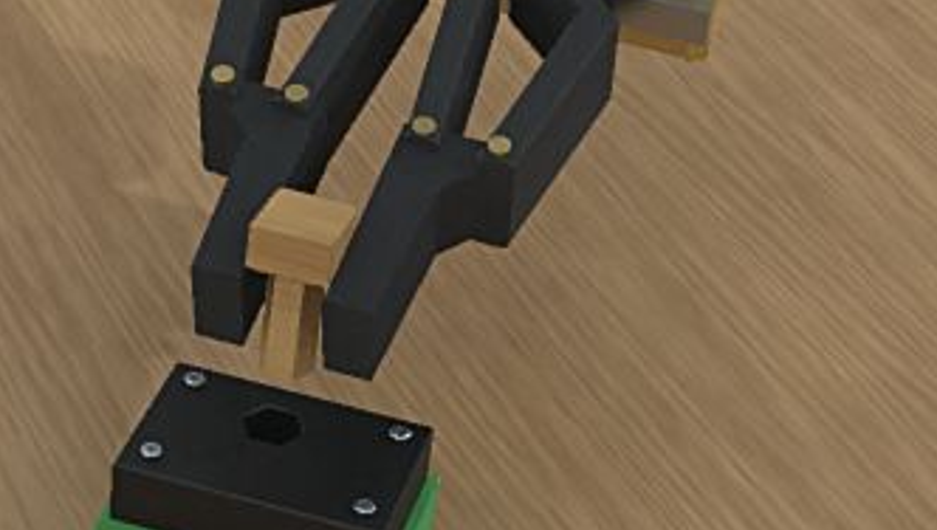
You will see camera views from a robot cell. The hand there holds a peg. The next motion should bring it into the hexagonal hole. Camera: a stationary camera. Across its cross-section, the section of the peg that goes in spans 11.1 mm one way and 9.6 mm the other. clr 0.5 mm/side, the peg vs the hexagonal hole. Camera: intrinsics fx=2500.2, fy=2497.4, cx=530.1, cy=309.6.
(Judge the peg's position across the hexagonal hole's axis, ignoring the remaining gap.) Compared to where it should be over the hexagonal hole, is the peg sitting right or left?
right

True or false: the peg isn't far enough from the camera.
False

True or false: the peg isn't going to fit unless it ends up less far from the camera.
True

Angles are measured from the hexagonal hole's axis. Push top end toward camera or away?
toward

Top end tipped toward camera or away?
away

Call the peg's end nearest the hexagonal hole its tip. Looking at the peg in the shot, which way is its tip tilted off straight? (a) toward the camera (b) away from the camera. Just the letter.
a
